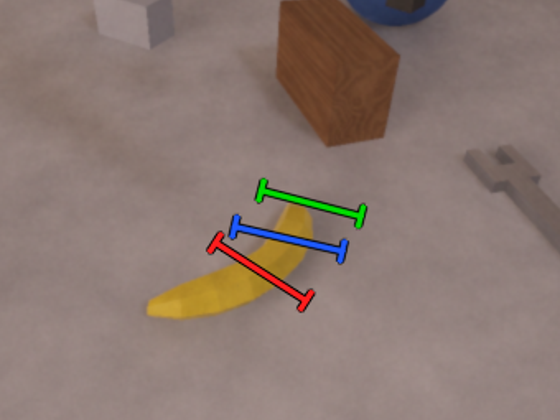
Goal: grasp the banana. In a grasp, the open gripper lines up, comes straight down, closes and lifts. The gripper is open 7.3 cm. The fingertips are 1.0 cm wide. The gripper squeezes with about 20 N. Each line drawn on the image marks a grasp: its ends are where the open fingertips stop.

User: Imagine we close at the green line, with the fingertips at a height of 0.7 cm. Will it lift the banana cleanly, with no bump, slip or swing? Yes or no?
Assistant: No
